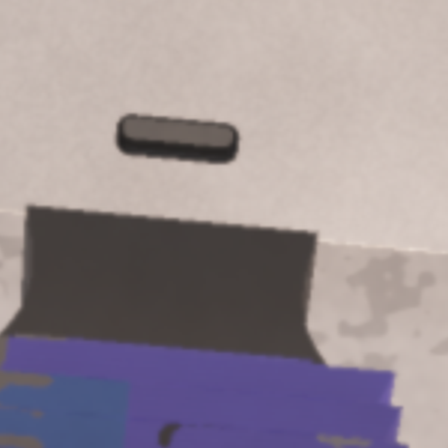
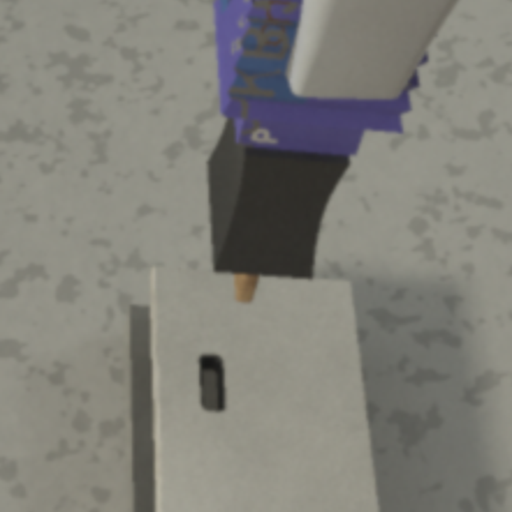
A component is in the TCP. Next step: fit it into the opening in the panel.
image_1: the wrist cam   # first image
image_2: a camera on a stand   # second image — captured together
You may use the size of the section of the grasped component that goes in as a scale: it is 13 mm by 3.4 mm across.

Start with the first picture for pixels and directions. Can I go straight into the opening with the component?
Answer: Yes. It's lined up and straight, so push it straight in.
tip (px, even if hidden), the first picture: (169, 242)
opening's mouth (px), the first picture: (177, 139)
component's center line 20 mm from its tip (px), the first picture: (163, 321)
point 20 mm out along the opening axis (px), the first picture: (172, 197)
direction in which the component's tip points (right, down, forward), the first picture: [0.00, -0.48, 0.88]
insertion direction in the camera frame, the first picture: [0.01, -0.48, 0.88]
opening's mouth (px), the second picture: (212, 382)
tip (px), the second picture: (242, 278)
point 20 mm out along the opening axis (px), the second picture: (229, 321)
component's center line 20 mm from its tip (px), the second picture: (261, 209)
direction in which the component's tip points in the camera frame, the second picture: [-0.22, 0.68, 0.70]
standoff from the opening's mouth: 0.0334 m
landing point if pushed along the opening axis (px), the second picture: (212, 382)
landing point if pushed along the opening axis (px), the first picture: (177, 139)
